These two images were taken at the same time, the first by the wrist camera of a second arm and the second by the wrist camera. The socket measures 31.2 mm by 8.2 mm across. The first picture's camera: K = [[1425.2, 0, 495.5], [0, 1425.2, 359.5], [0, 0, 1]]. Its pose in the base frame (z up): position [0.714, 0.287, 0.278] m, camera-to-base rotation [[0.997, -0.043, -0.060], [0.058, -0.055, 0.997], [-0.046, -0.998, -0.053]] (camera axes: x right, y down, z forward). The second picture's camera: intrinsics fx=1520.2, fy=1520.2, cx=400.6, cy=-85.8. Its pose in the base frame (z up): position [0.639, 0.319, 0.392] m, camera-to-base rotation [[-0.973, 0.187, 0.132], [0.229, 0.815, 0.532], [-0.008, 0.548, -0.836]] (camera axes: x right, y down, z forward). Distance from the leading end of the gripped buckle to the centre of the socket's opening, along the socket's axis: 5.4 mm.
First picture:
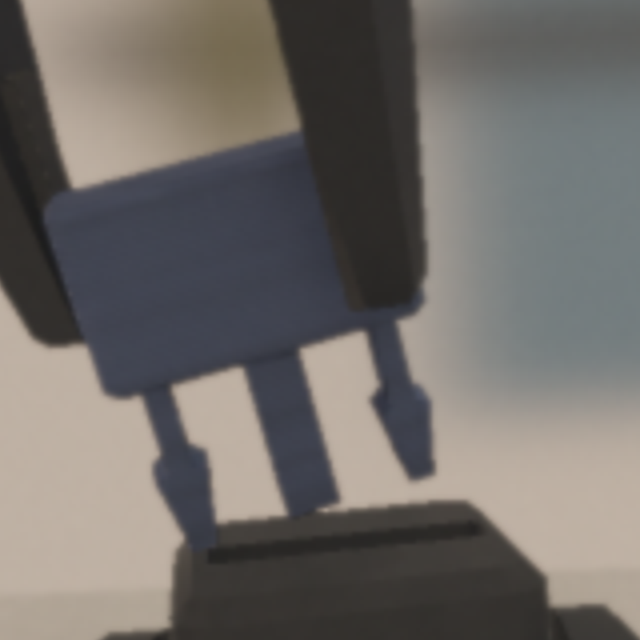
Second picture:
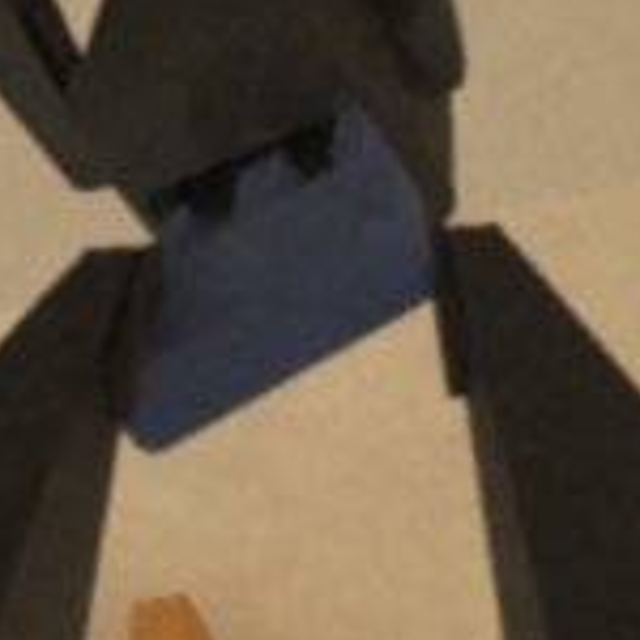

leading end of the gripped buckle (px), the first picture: (311,500)
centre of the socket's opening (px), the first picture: (347,541)
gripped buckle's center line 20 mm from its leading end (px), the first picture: (263,332)
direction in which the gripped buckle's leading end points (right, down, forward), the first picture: [0.20, 0.91, 0.37]
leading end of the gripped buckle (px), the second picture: (276,184)
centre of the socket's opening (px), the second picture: (260,175)
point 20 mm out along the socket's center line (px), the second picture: (245,289)
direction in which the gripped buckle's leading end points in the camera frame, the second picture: [-0.06, -0.22, 0.97]
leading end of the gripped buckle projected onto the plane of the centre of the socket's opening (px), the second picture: (280,155)
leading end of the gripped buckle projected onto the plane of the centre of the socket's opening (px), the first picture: (314,548)
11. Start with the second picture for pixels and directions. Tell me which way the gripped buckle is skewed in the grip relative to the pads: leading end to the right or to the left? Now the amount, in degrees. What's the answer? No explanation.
0 degrees
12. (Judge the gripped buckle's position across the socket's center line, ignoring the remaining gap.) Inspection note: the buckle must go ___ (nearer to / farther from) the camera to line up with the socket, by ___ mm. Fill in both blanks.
Farther from, 4 mm
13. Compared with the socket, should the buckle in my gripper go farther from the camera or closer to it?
It should go farther from the camera.
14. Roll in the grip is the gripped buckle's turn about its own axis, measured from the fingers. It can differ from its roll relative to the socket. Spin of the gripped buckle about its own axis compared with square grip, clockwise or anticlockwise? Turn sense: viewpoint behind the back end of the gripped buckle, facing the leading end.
anticlockwise
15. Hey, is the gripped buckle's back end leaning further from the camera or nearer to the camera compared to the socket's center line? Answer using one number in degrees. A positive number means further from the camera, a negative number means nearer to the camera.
-18
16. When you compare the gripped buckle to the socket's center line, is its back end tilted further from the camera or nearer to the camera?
nearer
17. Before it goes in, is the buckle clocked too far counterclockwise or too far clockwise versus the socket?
counterclockwise
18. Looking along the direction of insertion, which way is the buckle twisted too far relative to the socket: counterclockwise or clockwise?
counterclockwise
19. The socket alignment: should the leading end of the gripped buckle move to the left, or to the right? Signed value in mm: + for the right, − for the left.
-2
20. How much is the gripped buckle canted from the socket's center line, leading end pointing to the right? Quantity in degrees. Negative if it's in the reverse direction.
-1
